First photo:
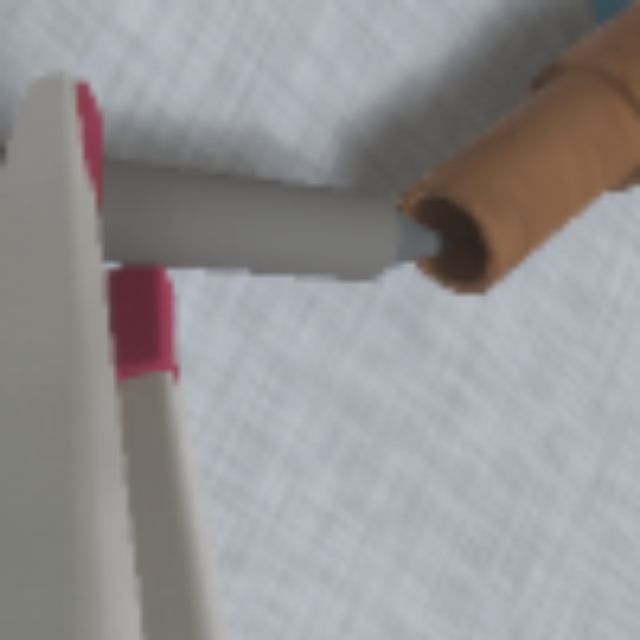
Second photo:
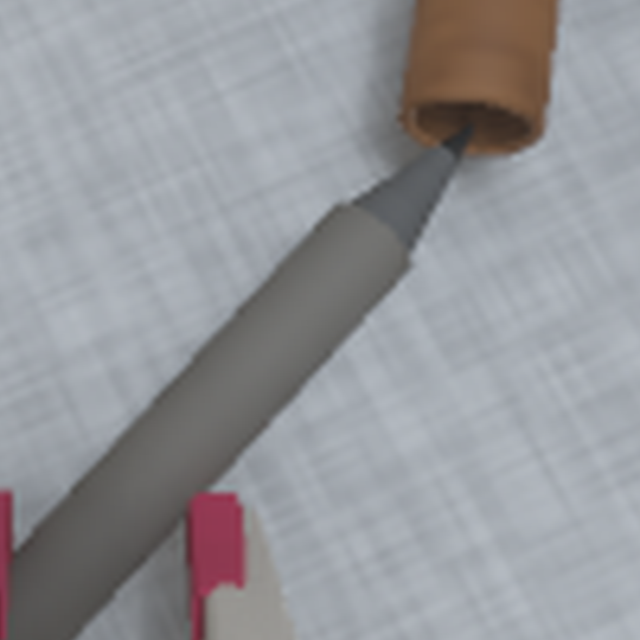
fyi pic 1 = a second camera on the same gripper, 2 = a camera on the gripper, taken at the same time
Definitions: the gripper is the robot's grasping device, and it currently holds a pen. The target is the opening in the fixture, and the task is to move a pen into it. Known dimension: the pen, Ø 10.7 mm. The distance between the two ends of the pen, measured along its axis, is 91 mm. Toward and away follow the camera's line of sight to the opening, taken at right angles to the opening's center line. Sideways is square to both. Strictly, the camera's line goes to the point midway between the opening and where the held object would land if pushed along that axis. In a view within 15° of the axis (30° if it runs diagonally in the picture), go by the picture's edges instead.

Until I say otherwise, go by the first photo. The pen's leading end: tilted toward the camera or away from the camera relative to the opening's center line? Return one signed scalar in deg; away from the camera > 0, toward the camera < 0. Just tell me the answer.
+21
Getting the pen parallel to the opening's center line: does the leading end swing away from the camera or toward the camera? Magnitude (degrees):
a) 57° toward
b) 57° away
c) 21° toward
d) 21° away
c
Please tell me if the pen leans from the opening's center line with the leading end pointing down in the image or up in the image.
Down
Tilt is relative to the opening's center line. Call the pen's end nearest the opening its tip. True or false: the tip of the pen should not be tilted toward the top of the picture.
False
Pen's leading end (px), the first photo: [449, 244]
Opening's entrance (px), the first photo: [445, 241]
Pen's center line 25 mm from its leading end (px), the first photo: [316, 231]
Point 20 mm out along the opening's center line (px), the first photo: [344, 321]
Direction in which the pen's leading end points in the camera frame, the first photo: [0.75, 0.15, 0.64]
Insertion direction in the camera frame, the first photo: [0.72, -0.39, 0.57]
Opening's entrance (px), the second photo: [470, 128]
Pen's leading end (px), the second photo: [471, 128]
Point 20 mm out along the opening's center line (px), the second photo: [447, 300]
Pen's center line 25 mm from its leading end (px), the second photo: [321, 292]
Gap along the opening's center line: 0.4 mm
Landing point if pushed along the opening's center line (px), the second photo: [472, 125]
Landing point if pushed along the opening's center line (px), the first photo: [451, 243]
